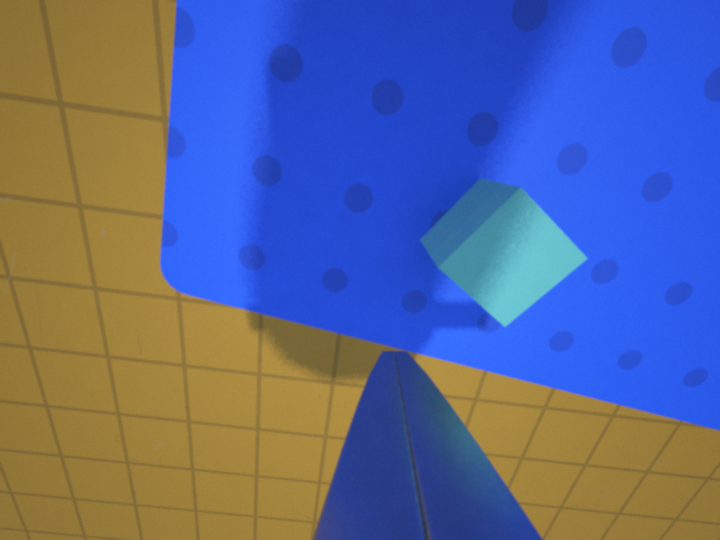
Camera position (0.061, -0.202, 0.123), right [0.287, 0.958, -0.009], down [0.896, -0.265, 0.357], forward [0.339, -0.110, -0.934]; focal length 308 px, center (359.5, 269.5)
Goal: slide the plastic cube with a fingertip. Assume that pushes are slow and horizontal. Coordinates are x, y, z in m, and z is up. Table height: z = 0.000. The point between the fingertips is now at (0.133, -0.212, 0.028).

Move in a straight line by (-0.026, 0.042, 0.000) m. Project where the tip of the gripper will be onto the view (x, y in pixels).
(497, 266)

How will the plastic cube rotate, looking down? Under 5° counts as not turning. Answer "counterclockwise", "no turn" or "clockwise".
no turn

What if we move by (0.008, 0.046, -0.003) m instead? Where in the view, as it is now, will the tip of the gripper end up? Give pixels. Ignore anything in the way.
(519, 343)
